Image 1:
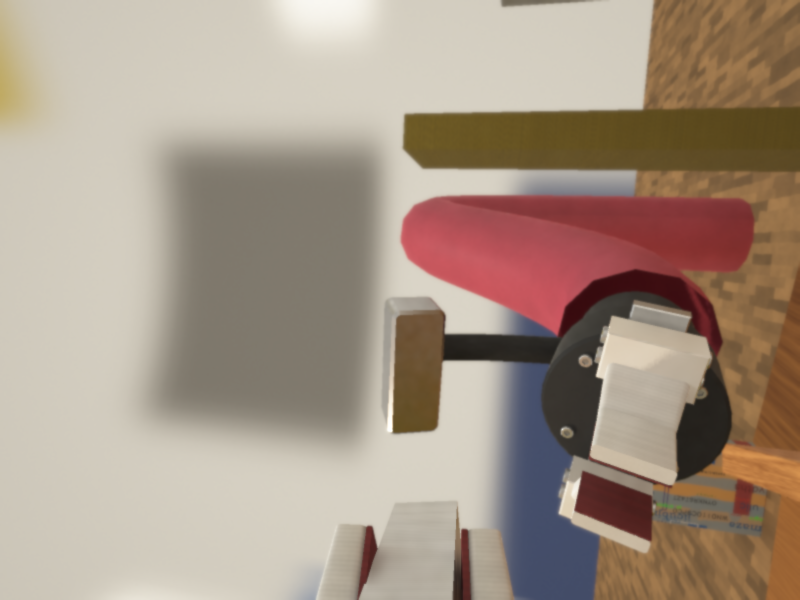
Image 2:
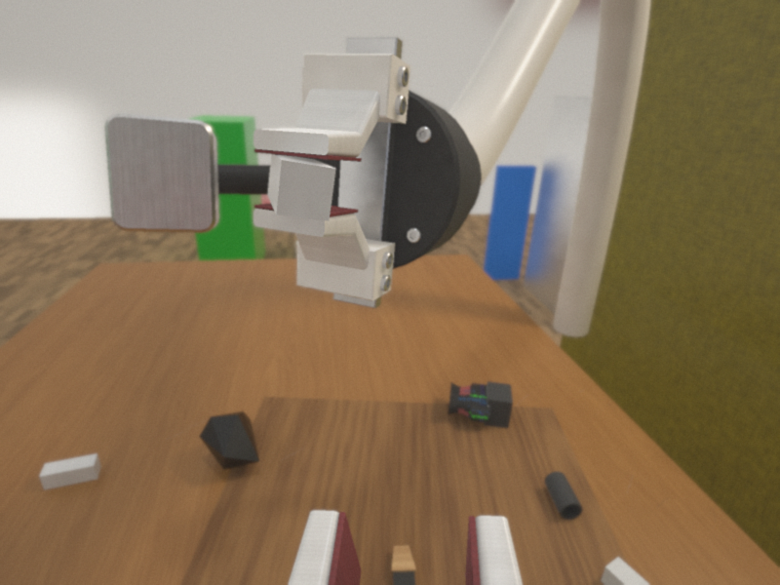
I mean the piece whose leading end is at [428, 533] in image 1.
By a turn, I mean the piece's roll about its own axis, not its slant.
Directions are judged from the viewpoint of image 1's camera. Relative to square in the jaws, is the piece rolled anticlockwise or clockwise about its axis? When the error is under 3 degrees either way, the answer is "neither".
anticlockwise
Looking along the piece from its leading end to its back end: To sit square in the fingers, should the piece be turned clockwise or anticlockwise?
anticlockwise
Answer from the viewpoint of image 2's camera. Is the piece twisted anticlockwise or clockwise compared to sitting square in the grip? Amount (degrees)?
clockwise, 4 degrees
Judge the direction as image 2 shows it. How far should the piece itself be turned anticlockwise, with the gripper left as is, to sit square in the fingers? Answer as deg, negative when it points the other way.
4
